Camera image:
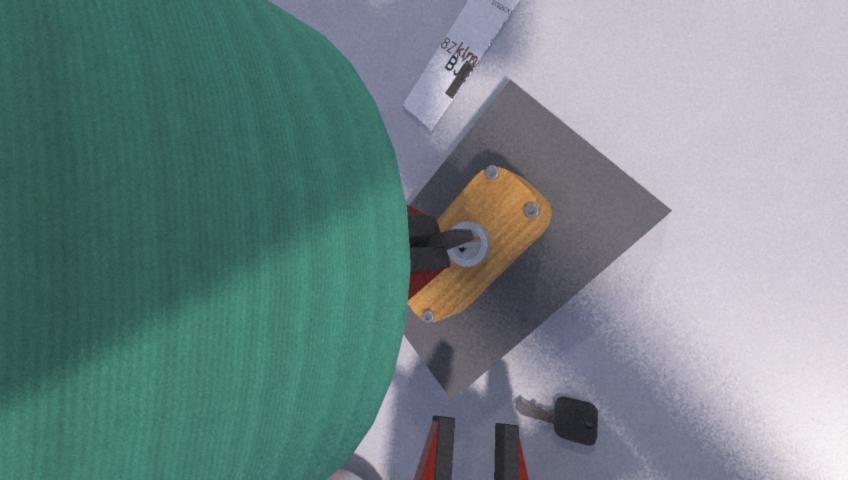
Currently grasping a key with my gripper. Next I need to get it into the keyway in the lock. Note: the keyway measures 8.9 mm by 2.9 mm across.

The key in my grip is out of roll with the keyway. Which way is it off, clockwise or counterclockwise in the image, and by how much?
Clockwise, by 25°.
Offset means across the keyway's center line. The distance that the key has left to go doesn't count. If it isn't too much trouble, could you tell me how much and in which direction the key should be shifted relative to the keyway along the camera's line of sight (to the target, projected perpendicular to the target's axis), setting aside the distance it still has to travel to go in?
7.5 mm away from the camera
